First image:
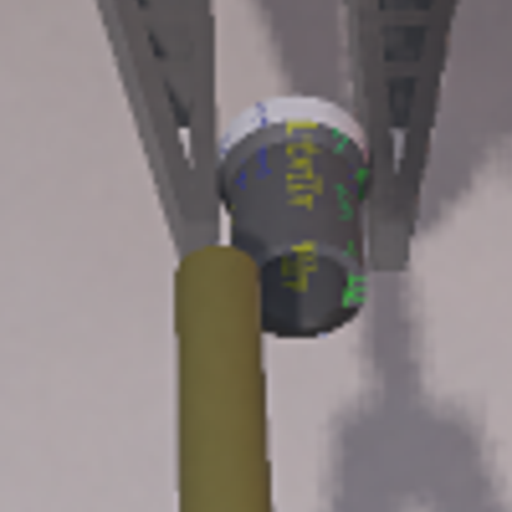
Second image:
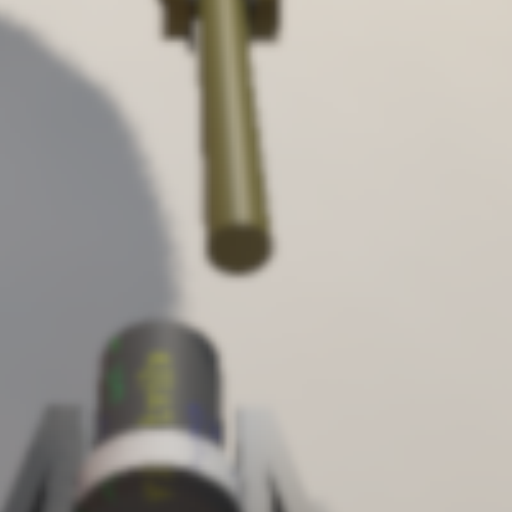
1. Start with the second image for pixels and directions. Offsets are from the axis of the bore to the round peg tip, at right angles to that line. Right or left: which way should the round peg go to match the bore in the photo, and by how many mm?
Left, 10.3 mm

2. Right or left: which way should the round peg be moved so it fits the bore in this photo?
left

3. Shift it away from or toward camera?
Away

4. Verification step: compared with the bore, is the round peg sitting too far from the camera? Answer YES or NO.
NO

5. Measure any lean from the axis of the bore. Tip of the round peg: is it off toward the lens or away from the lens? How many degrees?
Away from the lens, 3.3°
